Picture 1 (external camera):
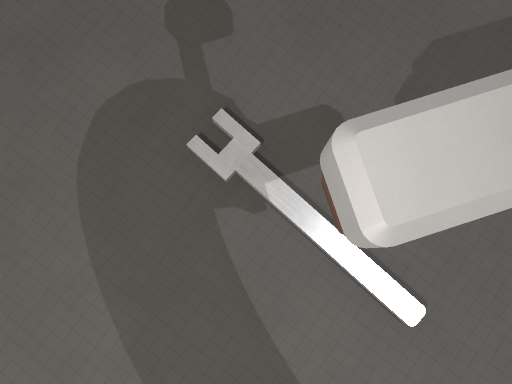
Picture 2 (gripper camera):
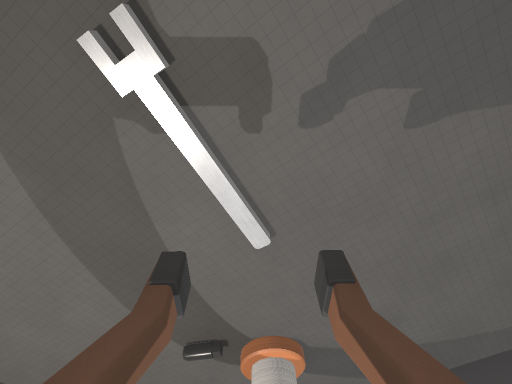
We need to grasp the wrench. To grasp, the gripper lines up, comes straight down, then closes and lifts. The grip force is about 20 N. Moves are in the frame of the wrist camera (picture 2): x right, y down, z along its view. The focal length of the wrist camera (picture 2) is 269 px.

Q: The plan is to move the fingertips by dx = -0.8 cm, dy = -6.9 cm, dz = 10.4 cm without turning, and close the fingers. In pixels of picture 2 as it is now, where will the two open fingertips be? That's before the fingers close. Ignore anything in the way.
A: [210, 152] and [279, 151]

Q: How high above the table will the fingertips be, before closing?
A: 0.4 cm

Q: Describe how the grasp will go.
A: A finger hits the wrench on the way in.

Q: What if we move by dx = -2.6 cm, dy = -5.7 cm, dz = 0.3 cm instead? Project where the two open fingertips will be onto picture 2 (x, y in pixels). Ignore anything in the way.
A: [135, 145] and [259, 145]

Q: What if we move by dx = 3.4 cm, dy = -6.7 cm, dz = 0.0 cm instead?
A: [264, 122] and [390, 122]

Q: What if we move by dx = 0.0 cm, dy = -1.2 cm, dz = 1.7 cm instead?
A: [197, 235] and [308, 234]

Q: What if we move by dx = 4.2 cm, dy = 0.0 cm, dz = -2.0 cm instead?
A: [285, 283] and [436, 282]

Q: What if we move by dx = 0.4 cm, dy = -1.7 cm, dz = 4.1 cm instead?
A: [212, 221] and [308, 221]

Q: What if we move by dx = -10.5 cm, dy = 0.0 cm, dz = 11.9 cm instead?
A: [104, 231] and [169, 230]

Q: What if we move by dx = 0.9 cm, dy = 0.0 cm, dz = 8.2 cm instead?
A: [227, 238] and [304, 237]
